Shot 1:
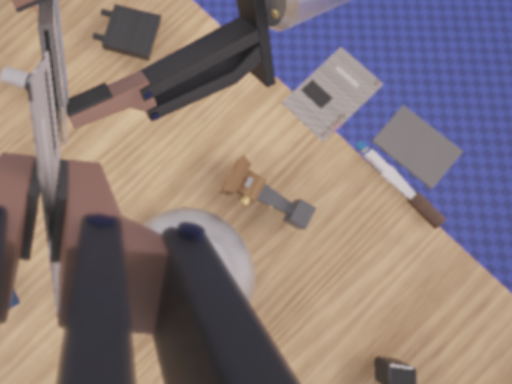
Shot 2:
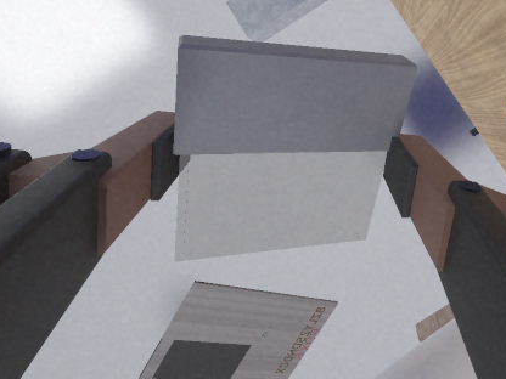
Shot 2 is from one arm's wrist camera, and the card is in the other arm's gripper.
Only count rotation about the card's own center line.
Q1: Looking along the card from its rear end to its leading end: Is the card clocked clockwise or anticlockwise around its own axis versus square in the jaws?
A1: Anticlockwise

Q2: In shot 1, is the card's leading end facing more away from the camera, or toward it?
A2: Away

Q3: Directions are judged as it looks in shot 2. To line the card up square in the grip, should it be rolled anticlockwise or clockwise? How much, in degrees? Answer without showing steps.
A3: 13° anticlockwise

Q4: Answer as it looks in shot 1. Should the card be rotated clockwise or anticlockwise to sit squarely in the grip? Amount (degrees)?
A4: 13° clockwise
